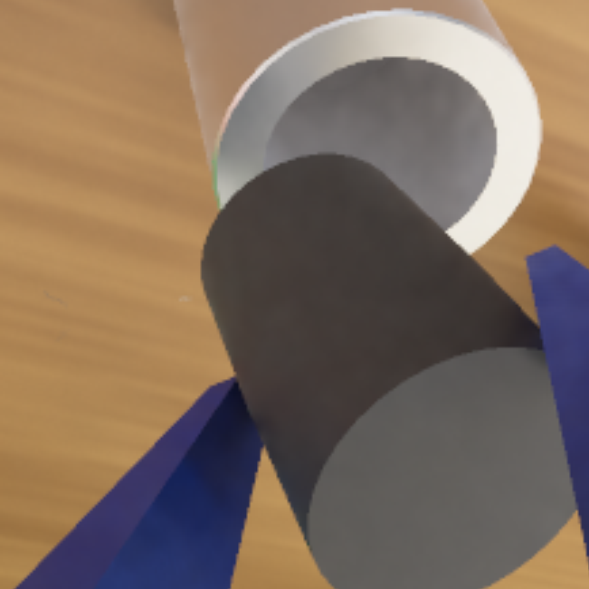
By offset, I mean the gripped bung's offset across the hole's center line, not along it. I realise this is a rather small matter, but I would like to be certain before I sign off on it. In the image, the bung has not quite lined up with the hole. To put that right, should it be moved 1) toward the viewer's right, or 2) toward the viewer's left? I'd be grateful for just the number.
1
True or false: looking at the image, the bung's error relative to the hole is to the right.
False
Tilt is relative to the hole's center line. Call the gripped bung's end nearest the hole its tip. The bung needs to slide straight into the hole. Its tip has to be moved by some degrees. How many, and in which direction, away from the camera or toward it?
2 degrees, toward the camera.
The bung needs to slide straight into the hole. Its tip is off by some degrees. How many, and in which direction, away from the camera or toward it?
2 degrees, away from the camera.
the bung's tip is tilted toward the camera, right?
no
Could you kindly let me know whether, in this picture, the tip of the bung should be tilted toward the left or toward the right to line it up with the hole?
The tip should be tilted toward the right.
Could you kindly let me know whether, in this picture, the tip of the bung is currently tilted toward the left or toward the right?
The tip is tilted toward the left.
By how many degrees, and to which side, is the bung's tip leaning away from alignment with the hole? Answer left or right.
11 degrees, left
